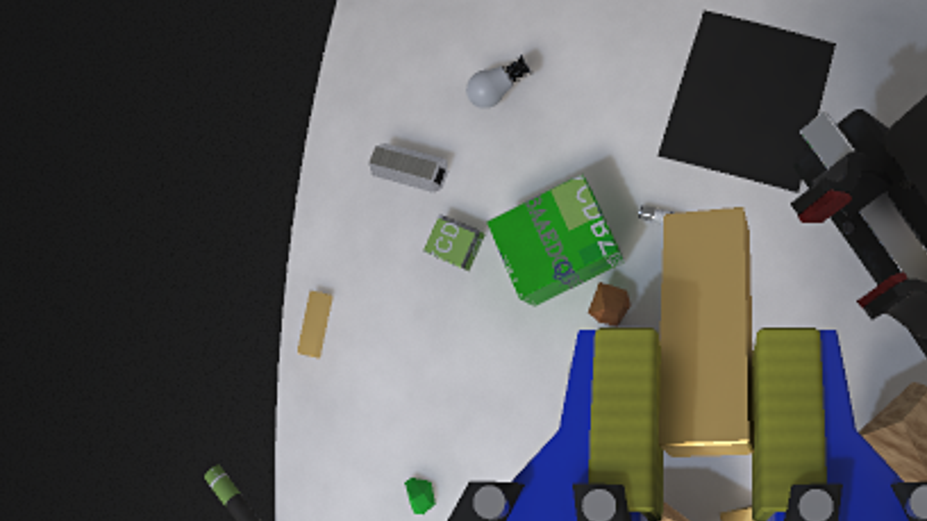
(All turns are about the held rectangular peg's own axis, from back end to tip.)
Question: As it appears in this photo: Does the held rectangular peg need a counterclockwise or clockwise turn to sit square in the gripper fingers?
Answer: Clockwise
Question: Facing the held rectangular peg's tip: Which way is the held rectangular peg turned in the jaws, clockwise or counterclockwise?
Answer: Clockwise
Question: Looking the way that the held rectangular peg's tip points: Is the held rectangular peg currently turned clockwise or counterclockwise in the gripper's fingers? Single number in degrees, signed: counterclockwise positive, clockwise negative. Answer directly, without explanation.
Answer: 10
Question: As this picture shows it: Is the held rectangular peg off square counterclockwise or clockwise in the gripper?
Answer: Counterclockwise
